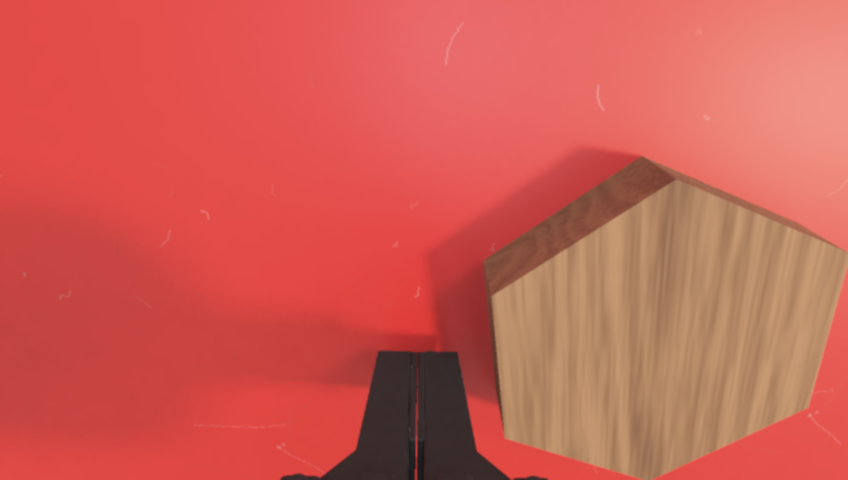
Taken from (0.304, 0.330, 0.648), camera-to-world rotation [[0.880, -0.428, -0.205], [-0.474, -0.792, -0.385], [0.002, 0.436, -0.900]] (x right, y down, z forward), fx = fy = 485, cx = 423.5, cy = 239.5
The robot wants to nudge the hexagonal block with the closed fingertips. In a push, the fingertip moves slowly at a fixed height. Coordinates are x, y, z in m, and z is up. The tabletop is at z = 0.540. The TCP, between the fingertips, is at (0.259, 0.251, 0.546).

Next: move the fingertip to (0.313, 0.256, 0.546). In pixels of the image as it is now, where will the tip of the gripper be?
(599, 281)

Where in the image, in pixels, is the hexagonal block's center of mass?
(645, 334)

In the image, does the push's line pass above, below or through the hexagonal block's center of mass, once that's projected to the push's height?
Above it

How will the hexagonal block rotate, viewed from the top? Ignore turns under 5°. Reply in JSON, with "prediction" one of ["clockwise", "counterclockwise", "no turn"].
{"prediction": "clockwise"}

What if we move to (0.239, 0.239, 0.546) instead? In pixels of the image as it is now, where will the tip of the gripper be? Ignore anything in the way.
(375, 432)

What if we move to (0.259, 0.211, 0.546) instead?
(480, 468)

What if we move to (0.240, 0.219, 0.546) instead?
(410, 474)

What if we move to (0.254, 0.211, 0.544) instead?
(463, 467)
